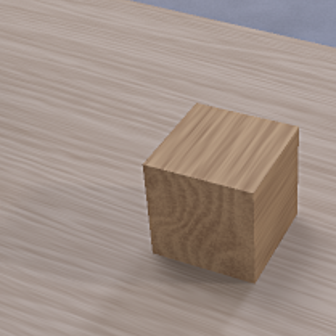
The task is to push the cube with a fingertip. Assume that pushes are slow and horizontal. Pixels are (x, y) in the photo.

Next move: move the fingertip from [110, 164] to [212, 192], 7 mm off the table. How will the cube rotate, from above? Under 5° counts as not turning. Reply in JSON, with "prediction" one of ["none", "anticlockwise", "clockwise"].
{"prediction": "clockwise"}
